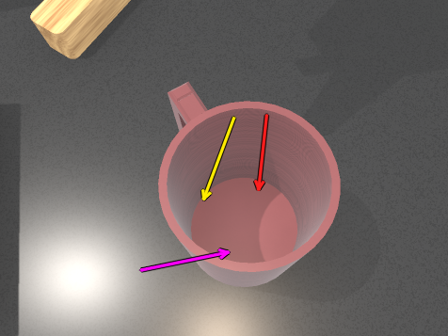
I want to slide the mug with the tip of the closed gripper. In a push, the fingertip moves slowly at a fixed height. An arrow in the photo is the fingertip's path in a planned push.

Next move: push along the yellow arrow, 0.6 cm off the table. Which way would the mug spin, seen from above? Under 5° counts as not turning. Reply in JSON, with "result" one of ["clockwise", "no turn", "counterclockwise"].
{"result": "counterclockwise"}
